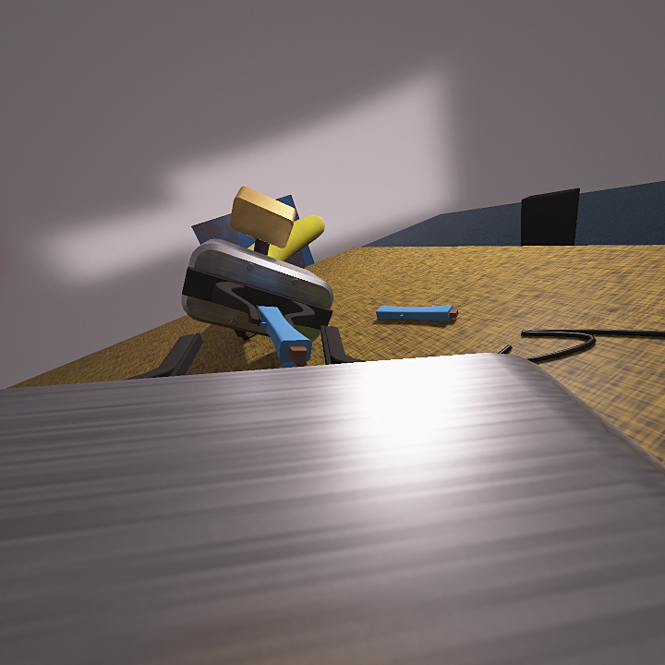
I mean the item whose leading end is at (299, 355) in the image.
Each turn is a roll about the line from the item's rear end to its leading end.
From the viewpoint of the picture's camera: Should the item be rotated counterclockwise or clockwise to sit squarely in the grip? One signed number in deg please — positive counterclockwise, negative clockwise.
-12.2
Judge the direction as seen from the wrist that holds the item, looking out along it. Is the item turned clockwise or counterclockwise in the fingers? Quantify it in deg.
clockwise, 12.2°
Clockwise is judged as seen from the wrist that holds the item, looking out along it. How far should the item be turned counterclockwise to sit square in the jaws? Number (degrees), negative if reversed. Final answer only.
+12.2
